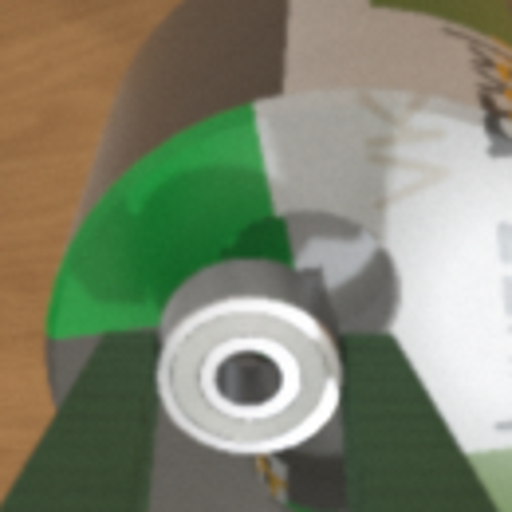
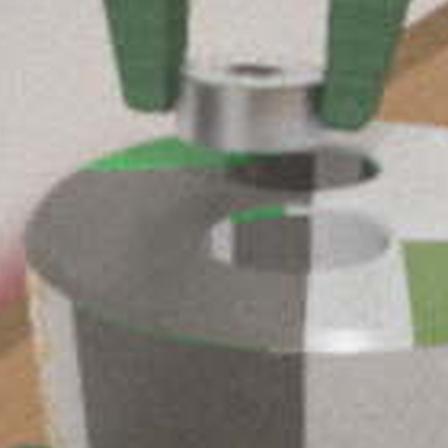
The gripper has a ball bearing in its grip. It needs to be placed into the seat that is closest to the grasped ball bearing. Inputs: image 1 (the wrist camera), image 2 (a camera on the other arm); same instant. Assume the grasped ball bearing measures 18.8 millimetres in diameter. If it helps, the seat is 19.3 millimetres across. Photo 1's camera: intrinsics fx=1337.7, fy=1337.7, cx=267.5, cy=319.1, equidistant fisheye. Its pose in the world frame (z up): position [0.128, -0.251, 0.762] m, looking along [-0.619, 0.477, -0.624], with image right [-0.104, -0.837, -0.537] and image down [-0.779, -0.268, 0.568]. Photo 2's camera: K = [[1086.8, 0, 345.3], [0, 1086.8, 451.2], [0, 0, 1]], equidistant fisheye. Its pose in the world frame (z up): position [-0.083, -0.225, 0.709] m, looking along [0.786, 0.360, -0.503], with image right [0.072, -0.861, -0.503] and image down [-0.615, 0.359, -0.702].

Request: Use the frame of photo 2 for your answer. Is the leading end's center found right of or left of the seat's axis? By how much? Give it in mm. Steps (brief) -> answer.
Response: Leading end at (252, 131), seat at (302, 164)
Gap along the axis ≈ 4.7 mm
Pushed straight in, it lands at (252, 167)
Its miss has a component of 50.0 px left
Scale that way ≈ 8.11 px/mm
Offset = 50.0 / 8.11 = 6.2 mm
Final answer: Left, 6.2 mm
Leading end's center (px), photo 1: (249, 337)
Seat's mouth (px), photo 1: (305, 294)
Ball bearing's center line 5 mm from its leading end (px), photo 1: (249, 364)
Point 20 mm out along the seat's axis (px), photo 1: (302, 409)
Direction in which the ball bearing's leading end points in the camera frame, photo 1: [-0.01, -0.52, 0.85]
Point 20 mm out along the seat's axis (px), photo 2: (303, 6)
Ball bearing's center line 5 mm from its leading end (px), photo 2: (253, 91)
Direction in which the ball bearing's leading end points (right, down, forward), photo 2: [-0.07, 0.85, 0.52]
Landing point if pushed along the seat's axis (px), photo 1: (251, 312)
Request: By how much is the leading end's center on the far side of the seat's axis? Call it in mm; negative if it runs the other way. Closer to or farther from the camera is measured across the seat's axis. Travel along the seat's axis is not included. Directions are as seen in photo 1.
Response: 2.7
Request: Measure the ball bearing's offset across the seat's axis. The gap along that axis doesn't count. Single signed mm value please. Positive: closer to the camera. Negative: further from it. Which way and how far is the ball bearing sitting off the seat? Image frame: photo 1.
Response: -2.7
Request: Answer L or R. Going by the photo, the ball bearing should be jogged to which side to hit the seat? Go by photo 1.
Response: R
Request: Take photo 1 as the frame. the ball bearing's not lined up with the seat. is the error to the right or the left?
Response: to the left
